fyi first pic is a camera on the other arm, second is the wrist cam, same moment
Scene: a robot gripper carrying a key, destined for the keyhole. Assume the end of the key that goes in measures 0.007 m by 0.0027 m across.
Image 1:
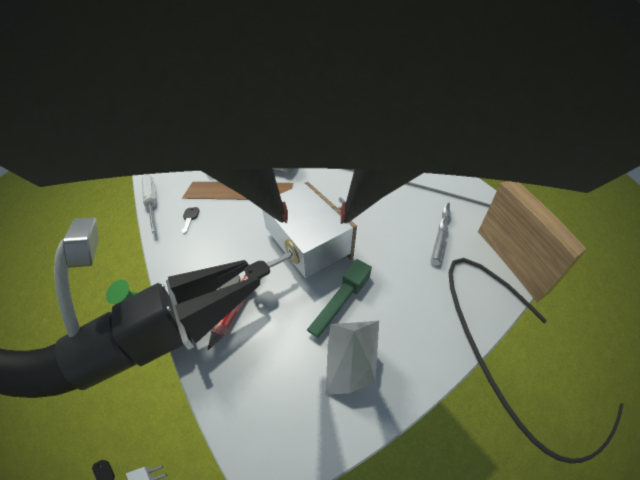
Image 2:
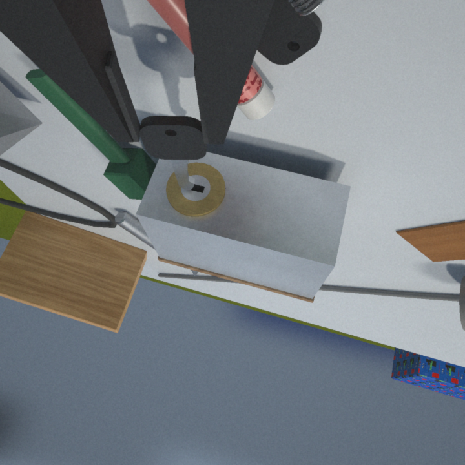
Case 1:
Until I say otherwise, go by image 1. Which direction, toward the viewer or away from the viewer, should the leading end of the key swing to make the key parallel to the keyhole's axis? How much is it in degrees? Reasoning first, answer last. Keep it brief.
If it were straight, the key would be seen about 74° from end-on
It's seen about 72° from end-on
Its back end leans 74 - 72 = 2° toward the viewer, so its leading end points away from the viewer
Final answer: 2° toward
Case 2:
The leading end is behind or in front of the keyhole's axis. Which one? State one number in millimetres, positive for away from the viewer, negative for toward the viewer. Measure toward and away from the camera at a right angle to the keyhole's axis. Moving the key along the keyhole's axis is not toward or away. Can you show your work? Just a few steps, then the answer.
Image 1: leading end at (291, 254), keyhole at (291, 252)
Image 2: leading end at (188, 187), keyhole at (195, 187)
Let g be the gap along the axis, d the offset away from image 1's camera, and s the offset downward in image 1
s ≈ 1.5 mm
In image 1 it looks 0.5 mm out along the axis: 0.96 g + 0.28 d = 0.5
In image 2 it looks -3.0 mm across the axis (right is positive): 0.91 d - 0.41 s = -3.0
Solving: g = 1.3 mm, d = -2.6 mm
Final answer: -2.6
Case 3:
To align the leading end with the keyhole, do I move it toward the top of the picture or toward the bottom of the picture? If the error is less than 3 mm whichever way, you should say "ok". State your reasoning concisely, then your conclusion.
Leading end at (291, 254), keyhole at (291, 252)
Gap along the axis ≈ 1.3 mm
Pushed straight in, it lands at (292, 253)
Its miss has a component of 1.6 px toward the bottom of the picture
Scale that way ≈ 1.02 px/mm
Offset = 1.6 / 1.02 = 1.6 mm
Final answer: ok
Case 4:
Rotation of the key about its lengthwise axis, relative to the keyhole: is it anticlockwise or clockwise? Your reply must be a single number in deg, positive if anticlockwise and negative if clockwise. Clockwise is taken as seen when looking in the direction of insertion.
+14
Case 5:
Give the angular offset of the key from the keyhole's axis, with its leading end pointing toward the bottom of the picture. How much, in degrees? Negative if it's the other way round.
+1
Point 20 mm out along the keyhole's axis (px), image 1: (273, 261)
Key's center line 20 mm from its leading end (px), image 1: (273, 262)
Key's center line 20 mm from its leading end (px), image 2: (181, 164)
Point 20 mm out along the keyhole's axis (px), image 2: (190, 163)
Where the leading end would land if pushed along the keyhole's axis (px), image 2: (188, 188)
